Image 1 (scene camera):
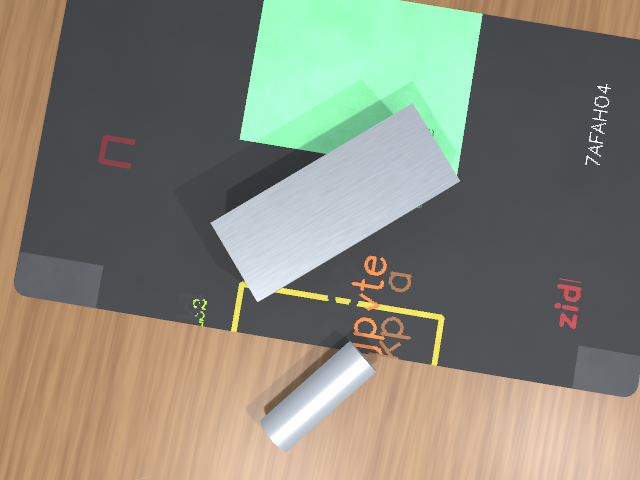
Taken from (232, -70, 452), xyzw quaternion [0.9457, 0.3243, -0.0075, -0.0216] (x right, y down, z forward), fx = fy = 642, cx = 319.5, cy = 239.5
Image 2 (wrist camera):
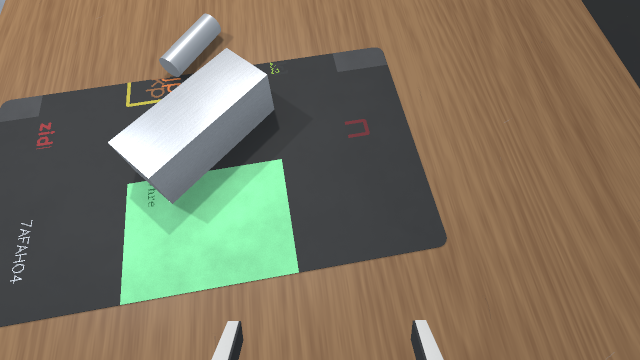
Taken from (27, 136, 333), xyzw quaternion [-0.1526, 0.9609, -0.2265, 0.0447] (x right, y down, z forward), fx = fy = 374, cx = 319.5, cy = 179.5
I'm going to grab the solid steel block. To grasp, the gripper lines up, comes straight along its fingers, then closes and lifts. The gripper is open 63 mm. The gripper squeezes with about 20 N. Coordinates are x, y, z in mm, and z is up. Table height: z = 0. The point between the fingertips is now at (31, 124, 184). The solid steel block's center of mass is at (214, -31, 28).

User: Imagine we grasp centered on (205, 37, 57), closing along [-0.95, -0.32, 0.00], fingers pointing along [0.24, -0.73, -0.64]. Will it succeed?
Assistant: No
